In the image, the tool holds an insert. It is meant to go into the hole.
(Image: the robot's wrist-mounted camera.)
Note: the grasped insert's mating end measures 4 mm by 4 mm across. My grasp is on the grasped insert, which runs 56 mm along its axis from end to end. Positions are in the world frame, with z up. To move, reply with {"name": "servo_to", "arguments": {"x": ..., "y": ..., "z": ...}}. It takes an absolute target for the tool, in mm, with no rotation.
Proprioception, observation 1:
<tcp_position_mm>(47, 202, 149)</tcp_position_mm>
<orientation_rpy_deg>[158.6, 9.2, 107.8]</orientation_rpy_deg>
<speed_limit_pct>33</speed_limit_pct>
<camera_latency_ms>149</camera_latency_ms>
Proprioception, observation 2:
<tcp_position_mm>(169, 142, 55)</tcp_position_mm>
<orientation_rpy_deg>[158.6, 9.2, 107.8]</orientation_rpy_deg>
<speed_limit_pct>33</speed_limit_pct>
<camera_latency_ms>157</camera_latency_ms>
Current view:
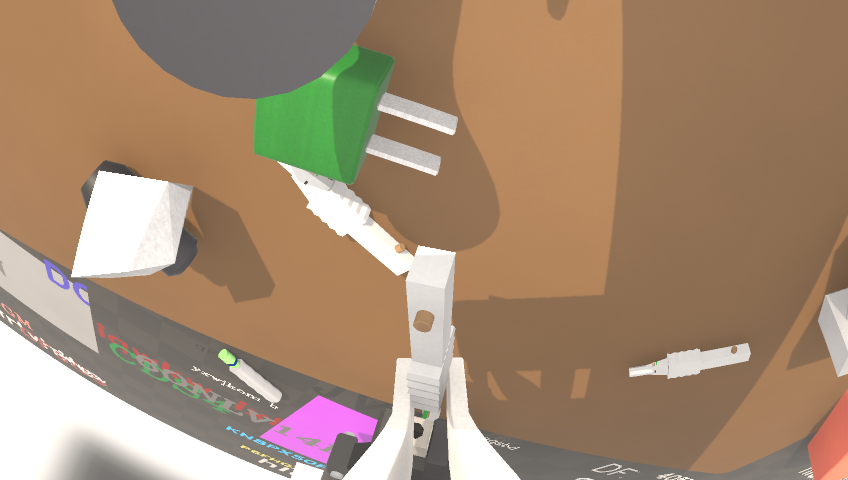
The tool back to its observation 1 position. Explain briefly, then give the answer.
Now at (169, 142, 55)
Move by (-122, 60, 94)
x: 169 - 122 = 47
y: 142 + 60 = 202
z: 55 + 94 = 149
So: {"name": "servo_to", "arguments": {"x": 47, "y": 202, "z": 149}}
